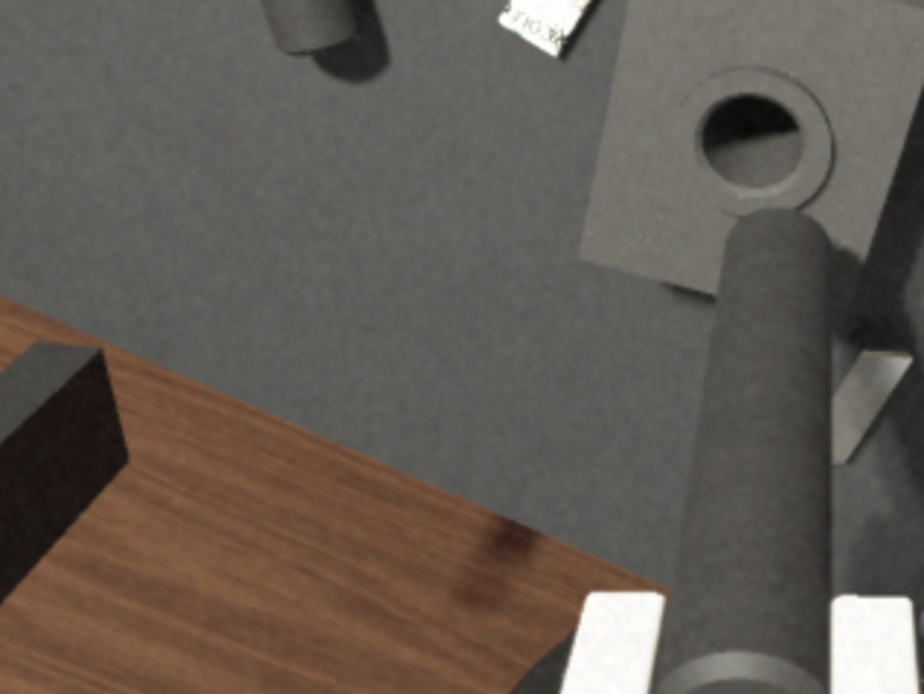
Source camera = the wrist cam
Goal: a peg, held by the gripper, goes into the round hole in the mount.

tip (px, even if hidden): (779, 249)
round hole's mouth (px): (751, 146)
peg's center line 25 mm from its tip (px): (773, 321)
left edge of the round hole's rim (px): (701, 133)
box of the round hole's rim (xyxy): [700, 99, 802, 191]
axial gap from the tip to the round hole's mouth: 2.59 cm
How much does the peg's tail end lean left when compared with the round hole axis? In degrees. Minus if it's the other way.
-4
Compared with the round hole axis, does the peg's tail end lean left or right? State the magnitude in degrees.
4° right
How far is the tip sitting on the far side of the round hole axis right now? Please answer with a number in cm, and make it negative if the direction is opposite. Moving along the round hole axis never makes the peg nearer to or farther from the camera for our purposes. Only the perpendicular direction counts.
0.79
